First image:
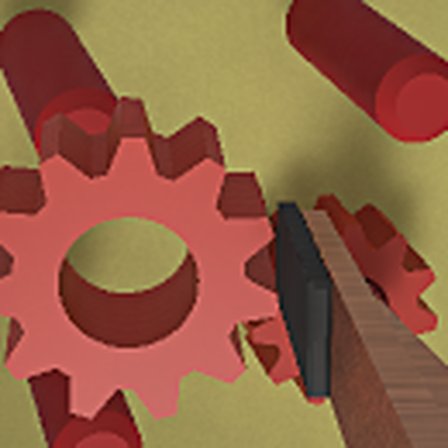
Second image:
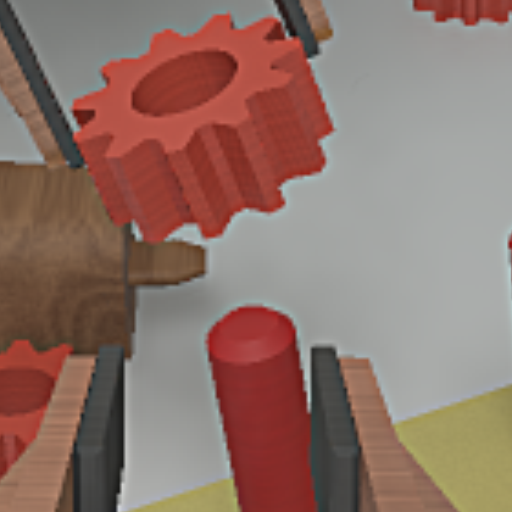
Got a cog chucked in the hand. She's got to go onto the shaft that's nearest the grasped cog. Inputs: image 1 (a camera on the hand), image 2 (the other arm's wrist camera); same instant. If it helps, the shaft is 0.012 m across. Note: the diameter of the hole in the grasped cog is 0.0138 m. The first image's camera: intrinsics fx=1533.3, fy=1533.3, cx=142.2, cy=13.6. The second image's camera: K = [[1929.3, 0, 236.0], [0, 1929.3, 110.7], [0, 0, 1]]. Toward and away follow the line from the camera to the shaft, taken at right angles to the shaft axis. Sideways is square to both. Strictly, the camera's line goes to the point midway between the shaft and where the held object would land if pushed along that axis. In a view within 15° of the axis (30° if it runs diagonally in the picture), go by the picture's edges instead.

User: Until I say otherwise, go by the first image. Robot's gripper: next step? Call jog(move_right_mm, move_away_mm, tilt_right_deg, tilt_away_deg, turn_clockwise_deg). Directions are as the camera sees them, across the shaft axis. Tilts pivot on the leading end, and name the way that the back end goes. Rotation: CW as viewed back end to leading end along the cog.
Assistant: jog(0.8, -1.3, 9, 5, 0)
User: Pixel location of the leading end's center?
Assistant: (126, 232)
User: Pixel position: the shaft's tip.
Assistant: (85, 139)
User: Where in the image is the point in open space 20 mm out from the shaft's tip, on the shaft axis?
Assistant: (117, 200)
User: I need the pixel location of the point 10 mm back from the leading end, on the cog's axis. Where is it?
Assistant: (128, 271)
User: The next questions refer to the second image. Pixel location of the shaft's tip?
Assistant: (248, 323)
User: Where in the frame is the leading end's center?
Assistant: (219, 166)
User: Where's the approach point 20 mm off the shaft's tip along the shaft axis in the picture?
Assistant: (224, 195)
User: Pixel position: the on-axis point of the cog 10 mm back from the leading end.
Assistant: (192, 101)
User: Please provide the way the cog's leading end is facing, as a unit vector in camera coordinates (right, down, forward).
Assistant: [0.33, 0.80, 0.50]
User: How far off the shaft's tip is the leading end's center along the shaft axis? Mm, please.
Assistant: 25 mm
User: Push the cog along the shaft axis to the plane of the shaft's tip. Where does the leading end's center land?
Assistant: (250, 329)
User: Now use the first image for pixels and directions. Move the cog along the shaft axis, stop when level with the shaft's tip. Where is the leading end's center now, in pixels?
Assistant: (84, 152)
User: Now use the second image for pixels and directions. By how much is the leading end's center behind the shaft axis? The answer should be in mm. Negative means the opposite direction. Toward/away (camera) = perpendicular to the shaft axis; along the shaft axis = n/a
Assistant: -2
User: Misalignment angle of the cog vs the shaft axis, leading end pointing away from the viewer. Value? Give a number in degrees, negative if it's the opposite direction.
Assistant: 1
